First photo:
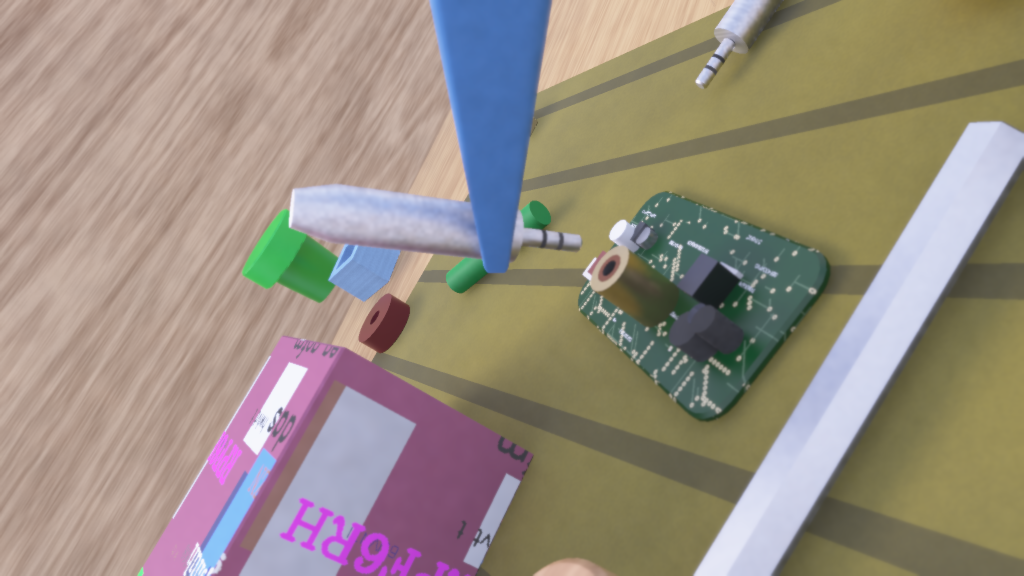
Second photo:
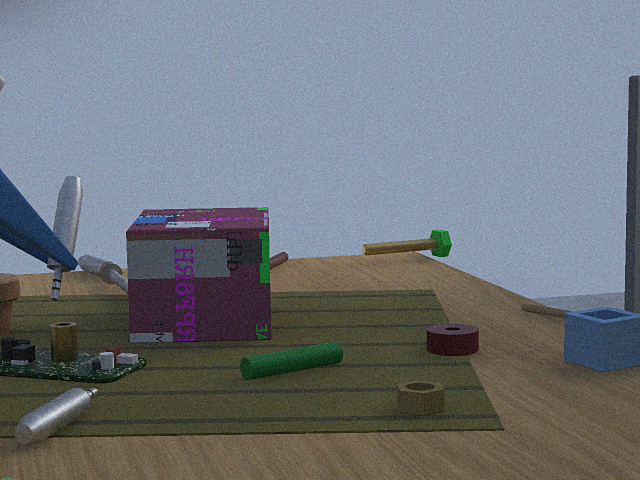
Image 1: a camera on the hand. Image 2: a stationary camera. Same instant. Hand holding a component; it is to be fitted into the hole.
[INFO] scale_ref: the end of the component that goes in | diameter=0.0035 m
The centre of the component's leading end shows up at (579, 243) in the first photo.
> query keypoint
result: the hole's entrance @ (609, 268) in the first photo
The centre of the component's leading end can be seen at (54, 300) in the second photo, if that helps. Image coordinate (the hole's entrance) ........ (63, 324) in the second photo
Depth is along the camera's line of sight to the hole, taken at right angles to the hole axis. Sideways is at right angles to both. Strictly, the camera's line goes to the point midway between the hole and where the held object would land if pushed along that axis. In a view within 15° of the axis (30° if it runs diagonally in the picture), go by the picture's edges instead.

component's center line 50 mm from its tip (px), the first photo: (320, 211)
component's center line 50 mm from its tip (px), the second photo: (71, 189)
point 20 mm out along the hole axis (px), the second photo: (61, 277)
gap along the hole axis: 10.4 mm
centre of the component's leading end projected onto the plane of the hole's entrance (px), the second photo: (55, 324)
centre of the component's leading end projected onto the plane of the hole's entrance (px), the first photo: (617, 271)

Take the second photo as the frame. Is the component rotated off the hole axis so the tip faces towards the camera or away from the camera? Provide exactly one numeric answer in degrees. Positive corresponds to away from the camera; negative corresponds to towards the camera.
-24

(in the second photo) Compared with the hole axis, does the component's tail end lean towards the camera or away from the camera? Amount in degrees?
away, 24°

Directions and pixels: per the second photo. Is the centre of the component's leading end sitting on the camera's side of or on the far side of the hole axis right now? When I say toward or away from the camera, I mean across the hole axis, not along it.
far side

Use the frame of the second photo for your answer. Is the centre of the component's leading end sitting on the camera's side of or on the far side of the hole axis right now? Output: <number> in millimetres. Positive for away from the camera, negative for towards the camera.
1.5

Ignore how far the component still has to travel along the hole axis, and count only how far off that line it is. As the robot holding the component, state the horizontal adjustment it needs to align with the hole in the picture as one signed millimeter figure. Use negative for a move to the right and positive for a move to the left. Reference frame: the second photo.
-3.2 mm

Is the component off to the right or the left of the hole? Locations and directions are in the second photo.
It's off to the left.

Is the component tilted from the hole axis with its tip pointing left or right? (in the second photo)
left

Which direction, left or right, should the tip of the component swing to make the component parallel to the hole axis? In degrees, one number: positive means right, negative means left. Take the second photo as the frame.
11

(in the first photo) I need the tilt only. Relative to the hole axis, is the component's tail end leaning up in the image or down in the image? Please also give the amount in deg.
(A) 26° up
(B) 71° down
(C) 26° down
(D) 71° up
C

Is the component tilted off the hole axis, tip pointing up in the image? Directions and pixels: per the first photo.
yes
